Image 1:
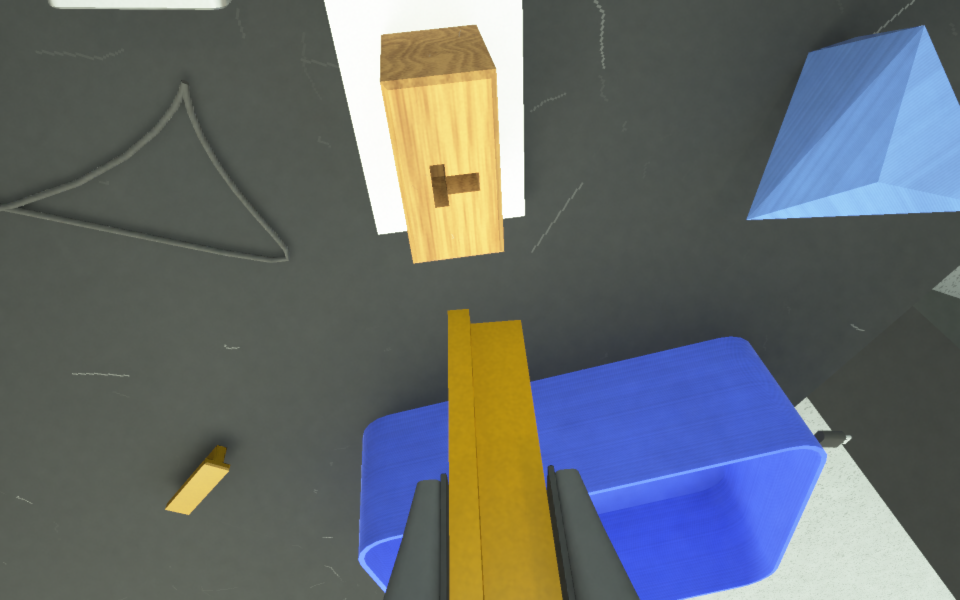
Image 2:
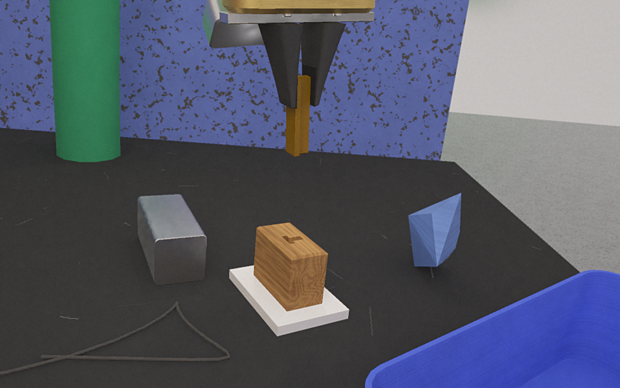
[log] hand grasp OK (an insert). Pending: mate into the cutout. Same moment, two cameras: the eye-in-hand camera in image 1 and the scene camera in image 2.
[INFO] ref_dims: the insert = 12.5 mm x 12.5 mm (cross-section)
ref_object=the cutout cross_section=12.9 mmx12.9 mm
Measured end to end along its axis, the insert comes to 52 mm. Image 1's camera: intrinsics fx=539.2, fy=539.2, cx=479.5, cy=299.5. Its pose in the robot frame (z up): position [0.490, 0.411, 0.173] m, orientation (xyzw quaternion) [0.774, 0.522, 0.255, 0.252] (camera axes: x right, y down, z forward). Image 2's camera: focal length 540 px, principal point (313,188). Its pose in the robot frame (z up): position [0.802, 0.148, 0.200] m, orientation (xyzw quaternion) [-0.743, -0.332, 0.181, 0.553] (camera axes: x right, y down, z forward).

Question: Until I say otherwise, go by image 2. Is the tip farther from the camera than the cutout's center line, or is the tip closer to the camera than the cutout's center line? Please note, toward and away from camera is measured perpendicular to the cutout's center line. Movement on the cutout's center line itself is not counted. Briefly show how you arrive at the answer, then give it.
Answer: Image 2: tip at (298,153), cutout at (293,238)
Image 1: tip at (485,329), cutout at (456,184)
Let g be the gap along the axis, d the offset away from image 2's camera, and s the offset to the right in image 2
s ≈ -2.3 mm
In image 2 it looks 56.7 mm out along the axis: 0.91 g + 0.41 d = 56.7
In image 1 it looks 26.1 mm out along the axis: 0.5 g - 0.71 d + 0.5 s = 26.1
Solving: g = 60.4 mm, d = 4.2 mm
Final answer: farther
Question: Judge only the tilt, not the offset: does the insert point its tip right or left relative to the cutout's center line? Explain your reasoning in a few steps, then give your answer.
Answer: Tip at (298,153)
50 mm back along its center line: (300,78)
If it were straight, that would be at (305,78)
The difference has a component of 5.1 px left
At about 1.57 px/mm, that's 5.1 / 1.57 = 3.2 mm
Its back end leans asin(3.2 / 50) = 4° that way, so its tip points right
Final answer: right
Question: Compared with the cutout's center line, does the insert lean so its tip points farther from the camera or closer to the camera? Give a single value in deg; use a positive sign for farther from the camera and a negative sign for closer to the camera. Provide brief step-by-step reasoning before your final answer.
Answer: If it were straight, the insert would be seen about 75° from end-on
It's seen about 72° from end-on
Its back end leans 75 - 72 = 3° closer to the camera, so its tip points farther from the camera
Final answer: 3
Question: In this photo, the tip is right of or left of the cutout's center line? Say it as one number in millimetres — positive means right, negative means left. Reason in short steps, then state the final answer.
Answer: Tip at (298,153), cutout at (293,238)
Gap along the axis ≈ 60.5 mm
Pushed straight in, it lands at (290,236)
Its miss has a component of 3.3 px left
Scale that way ≈ 1.43 px/mm
Offset = 3.3 / 1.43 = 2.3 mm
Final answer: -2.3
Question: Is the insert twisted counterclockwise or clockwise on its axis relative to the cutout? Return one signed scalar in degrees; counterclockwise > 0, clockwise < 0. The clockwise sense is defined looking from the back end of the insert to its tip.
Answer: 0
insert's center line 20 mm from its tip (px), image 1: (493,422)
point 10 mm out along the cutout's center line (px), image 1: (459,203)
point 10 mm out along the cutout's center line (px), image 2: (295,225)
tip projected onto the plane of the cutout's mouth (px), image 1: (454,169)
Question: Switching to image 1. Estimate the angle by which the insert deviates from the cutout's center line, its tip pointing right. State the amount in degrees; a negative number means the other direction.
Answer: 5
